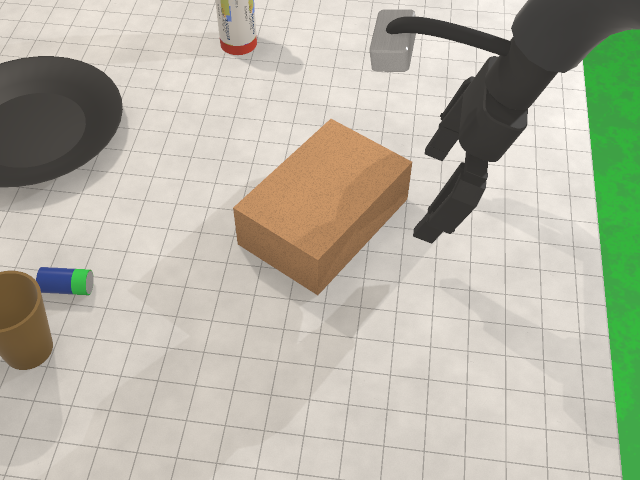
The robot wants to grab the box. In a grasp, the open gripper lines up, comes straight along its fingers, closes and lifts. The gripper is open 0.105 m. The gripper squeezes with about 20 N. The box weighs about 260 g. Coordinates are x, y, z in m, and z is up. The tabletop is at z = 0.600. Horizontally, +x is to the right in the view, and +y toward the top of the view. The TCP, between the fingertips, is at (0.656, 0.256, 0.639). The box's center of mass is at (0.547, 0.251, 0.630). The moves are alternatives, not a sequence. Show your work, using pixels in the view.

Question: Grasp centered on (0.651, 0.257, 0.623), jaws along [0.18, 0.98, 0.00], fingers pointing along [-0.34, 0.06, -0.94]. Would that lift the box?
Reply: Open fingertips: (416, 240) and (426, 167)
Their height above the table: 0.023 m
Way in: clear.
Between the pads: nothing. They close 0.007 m to the side of it.
Answer: No

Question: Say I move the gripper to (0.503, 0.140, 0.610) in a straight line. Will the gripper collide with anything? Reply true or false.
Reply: Path of the gripper's tip: (428, 193) to (280, 301)
Height above the table: 0.039 m to 0.010 m
After 0.034 m, a finger hits the box at (400, 171).
Answer: true
